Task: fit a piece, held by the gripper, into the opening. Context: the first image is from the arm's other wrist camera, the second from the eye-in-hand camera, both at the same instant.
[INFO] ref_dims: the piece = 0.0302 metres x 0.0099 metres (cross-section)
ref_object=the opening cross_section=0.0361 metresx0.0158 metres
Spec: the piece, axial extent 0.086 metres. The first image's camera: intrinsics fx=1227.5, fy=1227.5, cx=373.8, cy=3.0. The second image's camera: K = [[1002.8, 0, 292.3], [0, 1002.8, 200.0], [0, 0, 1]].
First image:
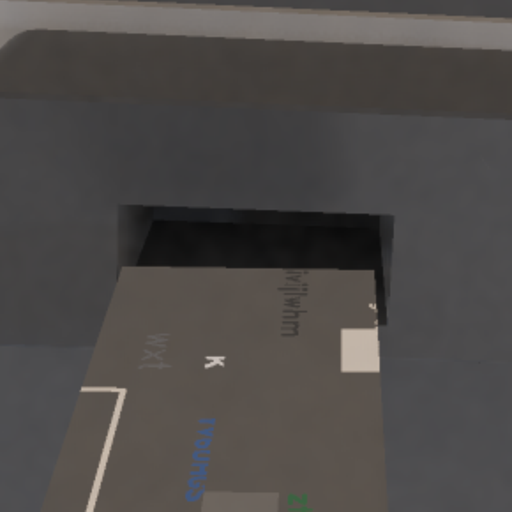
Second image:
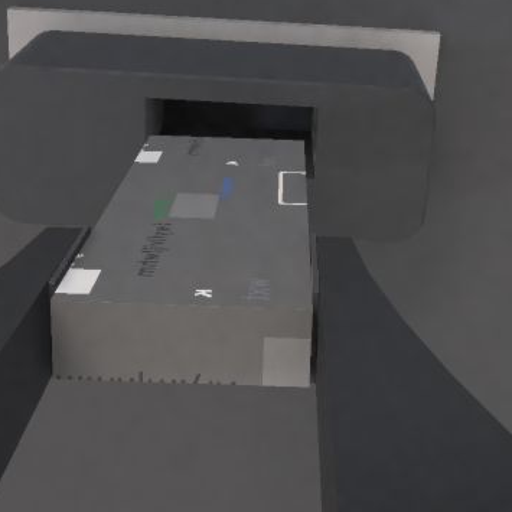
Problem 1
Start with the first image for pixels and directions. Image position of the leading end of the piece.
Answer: (248, 304)
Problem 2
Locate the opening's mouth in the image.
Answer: (254, 266)
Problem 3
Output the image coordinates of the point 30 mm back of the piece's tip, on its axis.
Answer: (227, 466)
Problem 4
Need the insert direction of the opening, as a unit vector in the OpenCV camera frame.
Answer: [-0.03, -0.21, 0.98]
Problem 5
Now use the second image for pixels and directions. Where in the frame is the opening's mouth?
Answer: (230, 138)
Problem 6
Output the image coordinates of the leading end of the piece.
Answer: (226, 162)
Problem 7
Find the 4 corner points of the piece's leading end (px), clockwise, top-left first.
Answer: (150, 135), (303, 140), (301, 189), (150, 183)
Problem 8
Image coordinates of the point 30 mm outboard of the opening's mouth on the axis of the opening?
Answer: (221, 189)
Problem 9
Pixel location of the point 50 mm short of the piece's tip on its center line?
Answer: (206, 244)
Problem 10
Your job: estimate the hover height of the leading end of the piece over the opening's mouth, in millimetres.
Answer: 13 mm
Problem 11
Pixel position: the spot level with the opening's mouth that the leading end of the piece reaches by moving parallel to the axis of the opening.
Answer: (230, 142)
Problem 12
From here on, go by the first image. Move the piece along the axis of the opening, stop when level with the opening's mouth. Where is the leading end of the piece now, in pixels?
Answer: (255, 260)
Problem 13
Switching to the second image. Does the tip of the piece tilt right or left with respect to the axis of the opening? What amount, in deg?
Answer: right, 1 degree
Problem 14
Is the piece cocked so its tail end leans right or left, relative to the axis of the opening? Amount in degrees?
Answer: left, 1 degree
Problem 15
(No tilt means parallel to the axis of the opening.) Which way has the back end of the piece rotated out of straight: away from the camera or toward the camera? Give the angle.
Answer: Toward the camera, 5°
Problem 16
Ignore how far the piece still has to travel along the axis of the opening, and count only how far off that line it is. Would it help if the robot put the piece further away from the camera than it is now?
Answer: No
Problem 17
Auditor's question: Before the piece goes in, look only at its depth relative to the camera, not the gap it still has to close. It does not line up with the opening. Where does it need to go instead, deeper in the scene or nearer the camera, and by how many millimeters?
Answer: Nearer the camera, 1 mm
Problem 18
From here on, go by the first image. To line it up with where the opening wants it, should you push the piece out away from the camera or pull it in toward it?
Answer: Push out
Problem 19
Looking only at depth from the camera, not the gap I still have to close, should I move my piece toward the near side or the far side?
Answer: Toward the far side.
